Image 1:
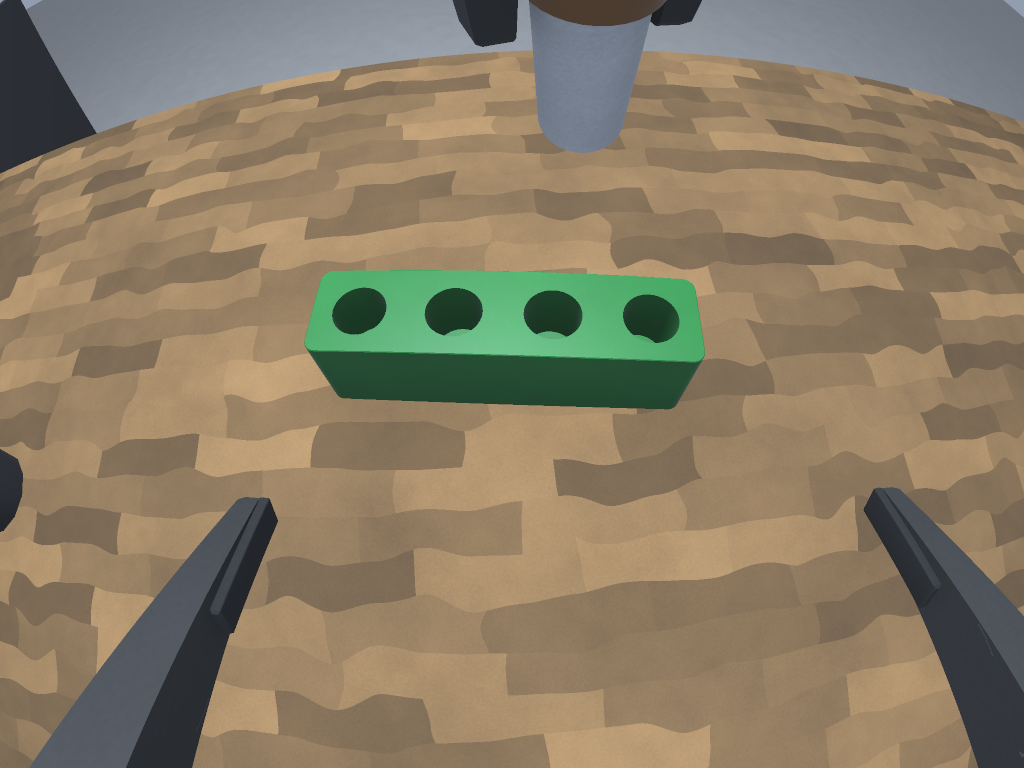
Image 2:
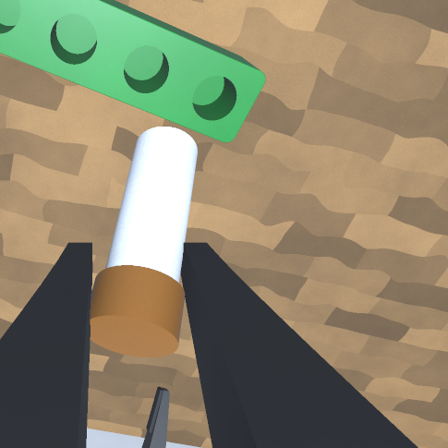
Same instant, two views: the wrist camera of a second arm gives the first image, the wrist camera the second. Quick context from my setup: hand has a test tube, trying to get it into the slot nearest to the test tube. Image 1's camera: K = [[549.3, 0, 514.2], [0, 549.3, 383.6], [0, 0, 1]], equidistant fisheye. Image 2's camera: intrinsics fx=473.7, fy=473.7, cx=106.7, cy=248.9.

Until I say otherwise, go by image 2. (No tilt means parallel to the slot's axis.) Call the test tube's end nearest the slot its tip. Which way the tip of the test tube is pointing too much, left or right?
It points too much to the right.
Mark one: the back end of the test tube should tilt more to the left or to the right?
right
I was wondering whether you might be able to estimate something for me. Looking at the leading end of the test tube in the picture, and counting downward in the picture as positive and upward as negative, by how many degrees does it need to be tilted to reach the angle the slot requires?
+24.8°
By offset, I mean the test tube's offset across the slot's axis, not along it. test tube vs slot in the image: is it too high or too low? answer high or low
low
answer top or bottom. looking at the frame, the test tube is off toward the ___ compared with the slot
bottom
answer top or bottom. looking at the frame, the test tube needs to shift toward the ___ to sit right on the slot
top
